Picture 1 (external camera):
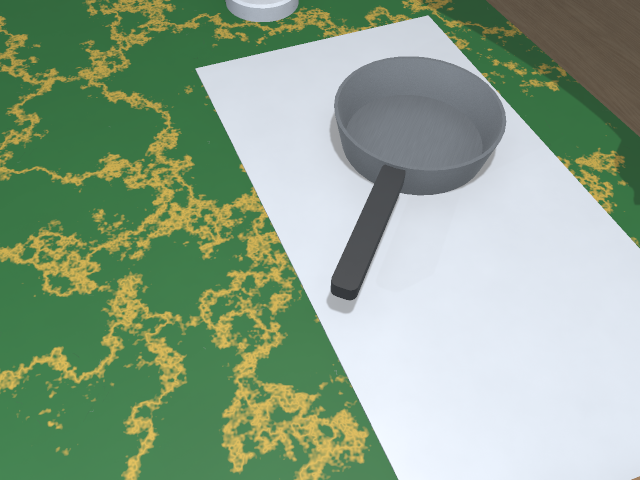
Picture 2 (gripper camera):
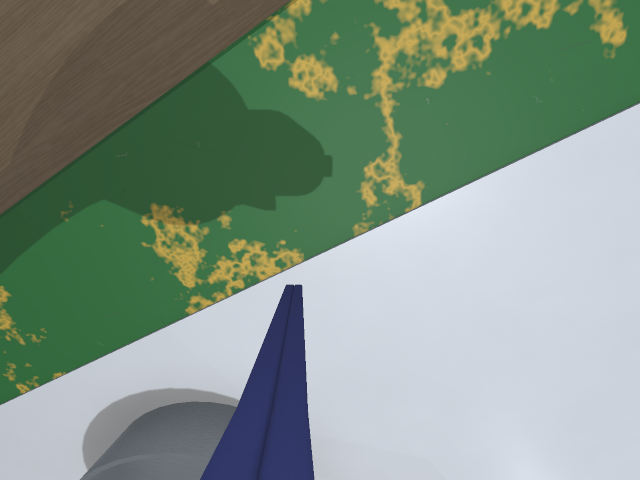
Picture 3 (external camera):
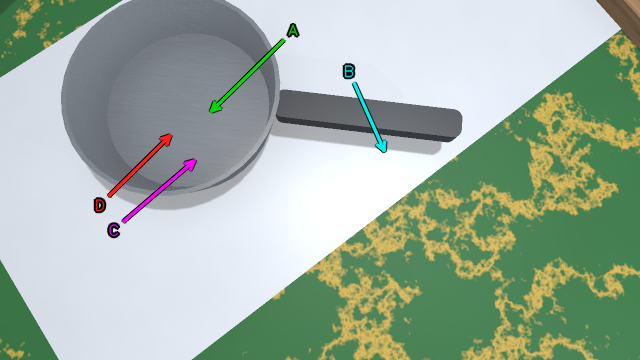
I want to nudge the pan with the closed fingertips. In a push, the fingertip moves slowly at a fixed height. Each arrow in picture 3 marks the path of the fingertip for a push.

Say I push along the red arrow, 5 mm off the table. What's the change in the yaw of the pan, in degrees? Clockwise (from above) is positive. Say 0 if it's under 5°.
0
